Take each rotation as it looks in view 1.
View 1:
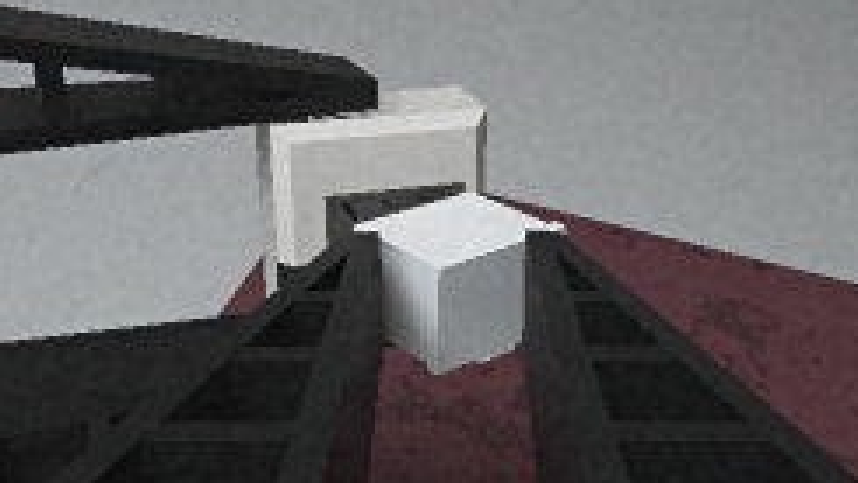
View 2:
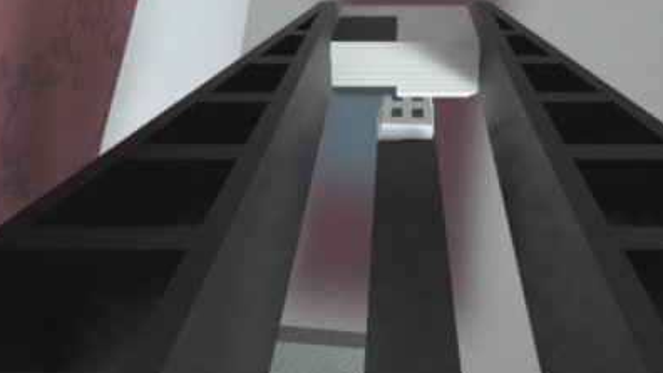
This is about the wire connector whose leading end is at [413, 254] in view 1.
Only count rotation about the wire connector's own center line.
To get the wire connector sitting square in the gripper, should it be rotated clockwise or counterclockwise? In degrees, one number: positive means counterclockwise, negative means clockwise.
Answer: 2
